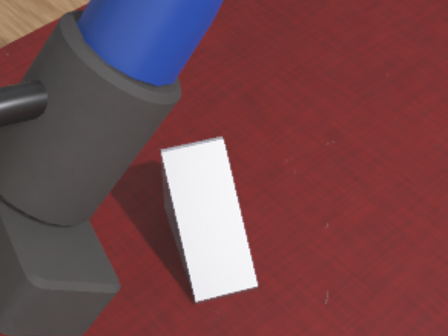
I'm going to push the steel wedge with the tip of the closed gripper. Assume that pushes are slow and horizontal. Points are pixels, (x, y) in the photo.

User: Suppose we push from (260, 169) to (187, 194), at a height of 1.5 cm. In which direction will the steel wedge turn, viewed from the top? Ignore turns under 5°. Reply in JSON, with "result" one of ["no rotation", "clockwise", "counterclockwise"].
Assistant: {"result": "counterclockwise"}

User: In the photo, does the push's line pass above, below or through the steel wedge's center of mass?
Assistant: Above it

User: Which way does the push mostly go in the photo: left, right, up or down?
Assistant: left
